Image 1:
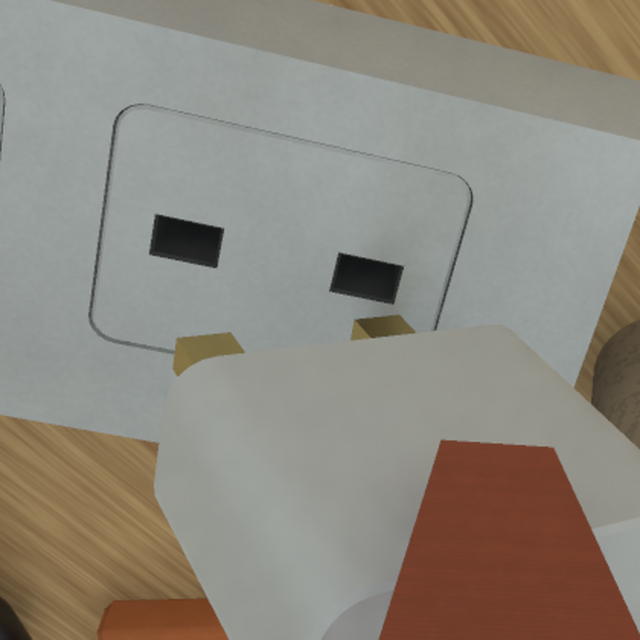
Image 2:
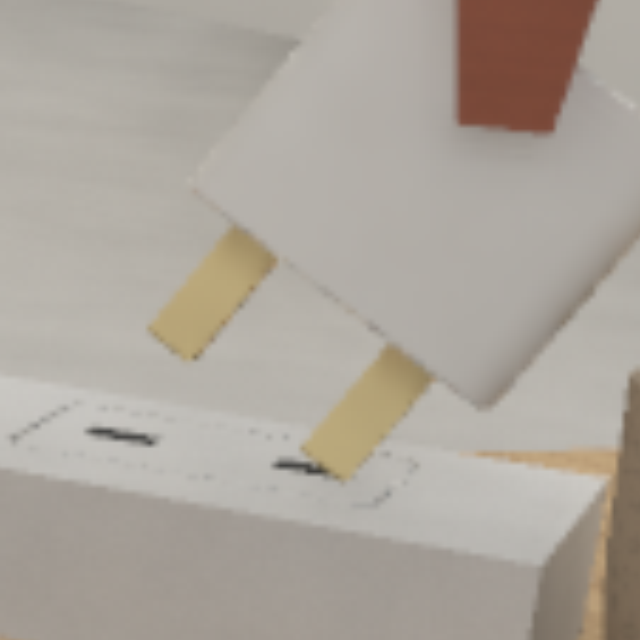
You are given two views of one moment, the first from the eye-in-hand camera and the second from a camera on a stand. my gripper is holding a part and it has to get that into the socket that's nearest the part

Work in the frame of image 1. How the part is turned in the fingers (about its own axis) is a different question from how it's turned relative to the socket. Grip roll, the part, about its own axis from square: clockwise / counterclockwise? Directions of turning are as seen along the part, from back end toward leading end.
clockwise
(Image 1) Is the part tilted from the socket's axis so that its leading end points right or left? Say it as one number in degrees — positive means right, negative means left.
-29
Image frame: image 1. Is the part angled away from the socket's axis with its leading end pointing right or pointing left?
left
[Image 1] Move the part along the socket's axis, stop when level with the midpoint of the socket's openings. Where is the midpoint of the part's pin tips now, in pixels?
[298, 305]
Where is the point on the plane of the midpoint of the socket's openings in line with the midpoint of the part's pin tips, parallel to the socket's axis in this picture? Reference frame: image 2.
[235, 465]
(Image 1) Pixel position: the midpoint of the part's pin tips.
[290, 338]
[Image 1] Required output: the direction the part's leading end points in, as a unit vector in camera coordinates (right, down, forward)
[-0.55, -0.40, 0.73]
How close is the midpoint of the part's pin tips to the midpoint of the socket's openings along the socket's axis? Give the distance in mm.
7 mm
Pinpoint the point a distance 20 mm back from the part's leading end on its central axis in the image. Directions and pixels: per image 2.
[359, 270]
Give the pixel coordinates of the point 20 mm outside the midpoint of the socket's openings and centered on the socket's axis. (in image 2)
[241, 286]
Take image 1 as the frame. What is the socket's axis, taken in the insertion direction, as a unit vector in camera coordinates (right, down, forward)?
[-0.05, -0.47, 0.88]
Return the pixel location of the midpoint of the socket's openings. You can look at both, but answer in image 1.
[277, 260]
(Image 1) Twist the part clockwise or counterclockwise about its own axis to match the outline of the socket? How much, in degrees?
1° clockwise
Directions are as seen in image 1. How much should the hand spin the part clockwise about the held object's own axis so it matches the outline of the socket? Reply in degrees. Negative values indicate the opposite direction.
1
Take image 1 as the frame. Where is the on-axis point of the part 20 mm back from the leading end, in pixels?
[363, 430]
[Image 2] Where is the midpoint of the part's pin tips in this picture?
[245, 406]
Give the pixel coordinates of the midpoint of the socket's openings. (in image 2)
[215, 452]
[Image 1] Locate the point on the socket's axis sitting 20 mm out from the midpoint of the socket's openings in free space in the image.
[250, 358]
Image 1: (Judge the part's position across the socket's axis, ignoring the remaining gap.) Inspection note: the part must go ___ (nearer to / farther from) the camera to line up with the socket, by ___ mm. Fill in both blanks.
Nearer to, 6 mm
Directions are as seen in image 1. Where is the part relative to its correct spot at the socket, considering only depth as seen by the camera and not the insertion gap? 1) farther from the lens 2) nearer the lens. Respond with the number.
1
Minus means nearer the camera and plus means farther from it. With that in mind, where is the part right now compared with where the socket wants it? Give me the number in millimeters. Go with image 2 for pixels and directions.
-6 mm
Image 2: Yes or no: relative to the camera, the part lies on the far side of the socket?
No
